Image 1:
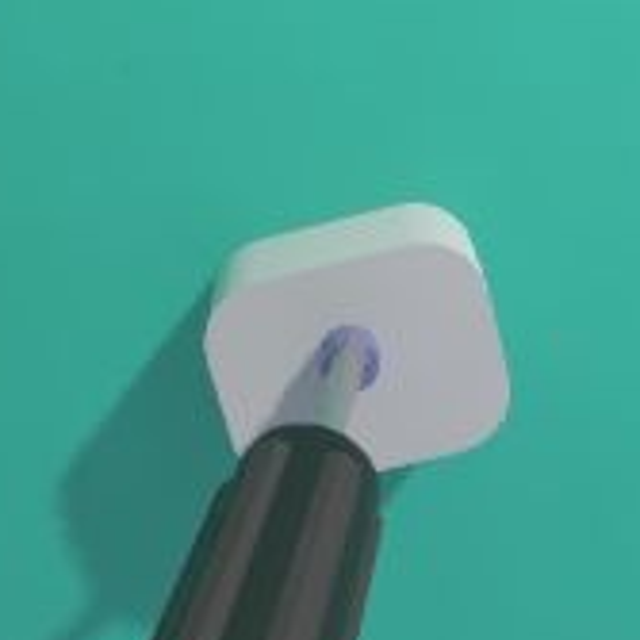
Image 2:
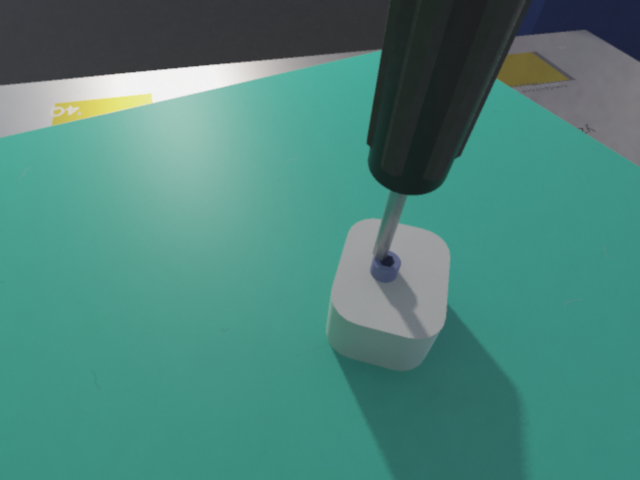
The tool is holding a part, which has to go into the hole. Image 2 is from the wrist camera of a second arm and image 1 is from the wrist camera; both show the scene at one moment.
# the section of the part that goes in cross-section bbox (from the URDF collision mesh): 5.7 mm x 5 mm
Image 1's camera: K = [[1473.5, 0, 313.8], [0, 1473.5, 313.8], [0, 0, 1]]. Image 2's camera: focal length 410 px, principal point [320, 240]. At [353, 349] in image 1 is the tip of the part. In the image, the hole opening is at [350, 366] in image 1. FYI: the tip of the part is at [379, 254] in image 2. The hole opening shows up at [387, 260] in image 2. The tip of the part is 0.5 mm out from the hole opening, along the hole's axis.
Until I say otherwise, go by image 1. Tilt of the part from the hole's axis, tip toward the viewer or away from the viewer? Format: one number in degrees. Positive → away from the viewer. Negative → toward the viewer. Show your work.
Tip at [353, 349]
50 mm back along its center line: [309, 483]
If it were straight, that would be at [361, 469]
The difference has a component of 13.0 px away from the viewer
At about 6.0 px/mm, that's 13.0 / 6.0 = 2.2 mm
Its back end leans asin(2.2 / 50) = 3° that way, so its tip points toward the viewer
=> -3
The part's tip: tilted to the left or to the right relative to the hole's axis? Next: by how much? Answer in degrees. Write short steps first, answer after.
Tip at [353, 349]
50 mm back along its center line: [309, 483]
If it were straight, that would be at [361, 469]
The difference has a component of 53.5 px to the left
At about 6.63 px/mm, that's 53.5 / 6.63 = 8.1 mm
Its back end leans asin(8.1 / 50) = 9° that way, so its tip points to the right
=> 9° right
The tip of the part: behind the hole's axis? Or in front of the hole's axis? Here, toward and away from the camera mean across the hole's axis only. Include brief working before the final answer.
Image 1: tip at [353, 349], hole at [350, 366]
Image 2: tip at [379, 254], hole at [387, 260]
Let g be the gap along the axis, d the offset away from image 1's camera, and s the offset to the right in image 1
s ≈ 0.8 mm
In image 1 it looks -3.0 mm out along the axis: 0.37 g + 0.93 d = -3.0
In image 2 it looks 1.3 mm out along the axis: 0.64 g - 0.09 d + 0.76 s = 1.3
Solving: g = 0.6 mm, d = -3.5 mm
=> in front
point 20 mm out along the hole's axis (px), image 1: [352, 409]
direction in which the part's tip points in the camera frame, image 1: [0.16, -0.38, 0.91]
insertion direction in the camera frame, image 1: [0.00, -0.34, 0.94]
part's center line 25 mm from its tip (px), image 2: [390, 218]
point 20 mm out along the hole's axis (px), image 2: [397, 225]
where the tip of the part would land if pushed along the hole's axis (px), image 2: [379, 255]
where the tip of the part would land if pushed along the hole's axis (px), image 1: [353, 348]
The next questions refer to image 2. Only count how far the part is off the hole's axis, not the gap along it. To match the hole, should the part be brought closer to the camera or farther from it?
Closer
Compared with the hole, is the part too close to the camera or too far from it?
Too far
